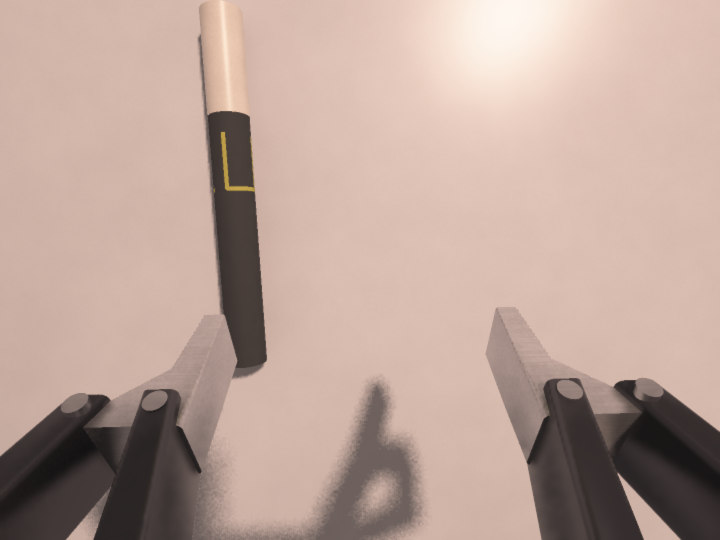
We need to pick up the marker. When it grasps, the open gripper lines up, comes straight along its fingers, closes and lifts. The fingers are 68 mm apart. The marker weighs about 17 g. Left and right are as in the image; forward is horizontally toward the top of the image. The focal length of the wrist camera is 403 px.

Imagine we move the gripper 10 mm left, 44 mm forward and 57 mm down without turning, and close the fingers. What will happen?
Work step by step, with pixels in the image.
Open fingertips: [247, 192] and [419, 187]
Their height above the table: 13 mm
Way in: a finger hits the marker at [234, 220].
Answer: A finger hits the marker on the way in.

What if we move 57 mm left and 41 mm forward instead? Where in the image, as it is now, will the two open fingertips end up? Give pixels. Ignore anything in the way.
[4, 179] and [272, 172]

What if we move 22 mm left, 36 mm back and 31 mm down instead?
[197, 417] and [393, 412]
